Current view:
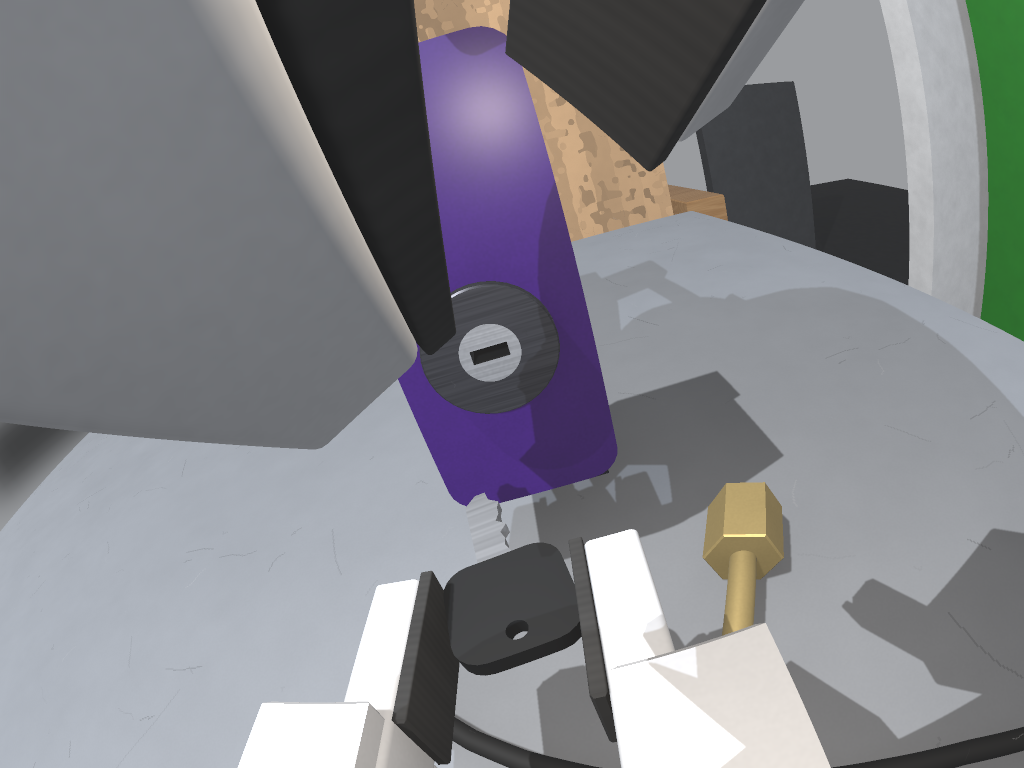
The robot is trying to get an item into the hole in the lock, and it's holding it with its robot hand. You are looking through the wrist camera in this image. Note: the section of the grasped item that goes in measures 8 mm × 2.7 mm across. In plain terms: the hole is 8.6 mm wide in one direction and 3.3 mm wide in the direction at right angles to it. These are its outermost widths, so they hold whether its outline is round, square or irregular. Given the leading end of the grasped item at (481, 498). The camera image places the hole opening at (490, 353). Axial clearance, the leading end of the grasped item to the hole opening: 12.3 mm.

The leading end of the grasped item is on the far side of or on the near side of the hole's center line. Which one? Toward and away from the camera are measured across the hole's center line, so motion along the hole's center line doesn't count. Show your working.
Tip at (481, 498), hole at (490, 353)
Gap along the axis ≈ 12.3 mm
Pushed straight in, it lands at (480, 467)
Its miss has a component of 113.3 px to the far side
Scale that way ≈ 3.66 px/mm
Offset = 113.3 / 3.66 = 31.0 mm
Answer: far side
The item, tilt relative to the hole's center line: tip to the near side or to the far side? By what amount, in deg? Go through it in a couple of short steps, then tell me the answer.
Tip at (481, 498)
30 mm back along its center line: (507, 591)
If it were straight, that would be at (485, 600)
The difference has a component of 6.7 px to the near side
At about 3.27 px/mm, that's 6.7 / 3.27 = 2.0 mm
Its rear end leans asin(2.0 / 30) = 4° that way, so its tip points to the far side
Answer: 4° to the far side
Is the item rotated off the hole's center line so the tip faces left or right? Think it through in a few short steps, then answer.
Tip at (481, 498)
30 mm back along its center line: (507, 591)
If it were straight, that would be at (485, 600)
The difference has a component of 22.3 px right
At about 5.43 px/mm, that's 22.3 / 5.43 = 4.1 mm
Its rear end leans asin(4.1 / 30) = 8° that way, so its tip points left
Answer: left
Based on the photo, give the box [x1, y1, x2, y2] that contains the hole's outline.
[469, 341, 510, 365]
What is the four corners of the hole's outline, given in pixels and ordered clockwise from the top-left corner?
(469, 352), (506, 341), (510, 354), (473, 365)
